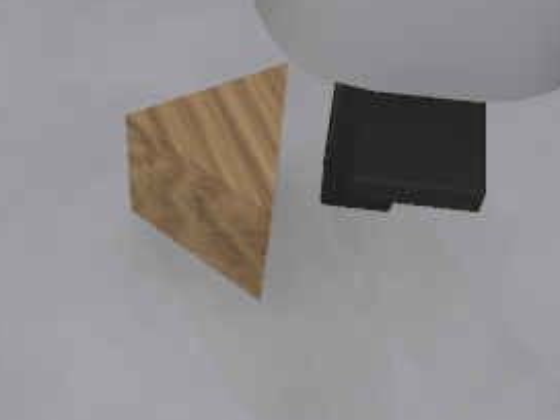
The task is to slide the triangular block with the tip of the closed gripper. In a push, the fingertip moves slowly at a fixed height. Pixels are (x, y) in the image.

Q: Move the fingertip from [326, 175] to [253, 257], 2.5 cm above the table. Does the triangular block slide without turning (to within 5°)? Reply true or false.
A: false
